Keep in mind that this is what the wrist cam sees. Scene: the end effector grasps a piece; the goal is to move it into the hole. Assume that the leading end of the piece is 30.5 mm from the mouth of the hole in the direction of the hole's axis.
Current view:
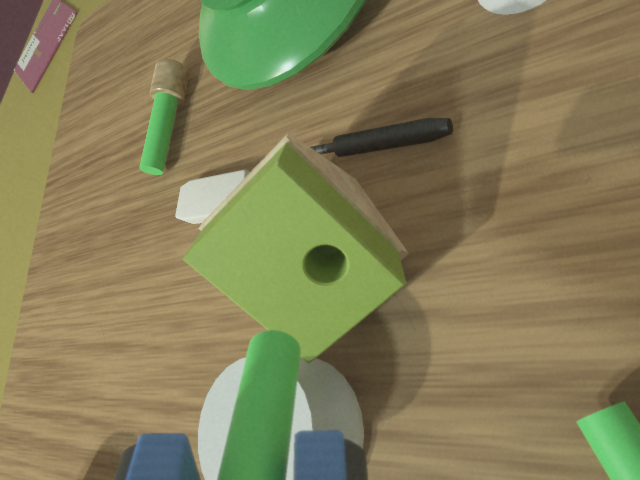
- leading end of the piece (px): [274, 349]
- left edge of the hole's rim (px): [304, 262]
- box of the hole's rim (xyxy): [304, 245, 347, 283]
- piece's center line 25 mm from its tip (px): [255, 458]
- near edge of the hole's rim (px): [328, 245]
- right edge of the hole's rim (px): [346, 267]
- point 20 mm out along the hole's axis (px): [323, 304]
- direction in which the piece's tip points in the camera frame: [0.05, -0.54, 0.84]
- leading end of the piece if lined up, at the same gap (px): [322, 330]
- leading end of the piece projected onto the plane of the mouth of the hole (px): [288, 281]

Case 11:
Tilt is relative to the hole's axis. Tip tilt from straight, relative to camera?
10° toward the camera.

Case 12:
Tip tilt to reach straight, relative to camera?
10° away from the camera.

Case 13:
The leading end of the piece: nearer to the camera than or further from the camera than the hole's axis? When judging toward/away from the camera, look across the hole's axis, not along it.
further
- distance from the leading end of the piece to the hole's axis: 11.1 mm
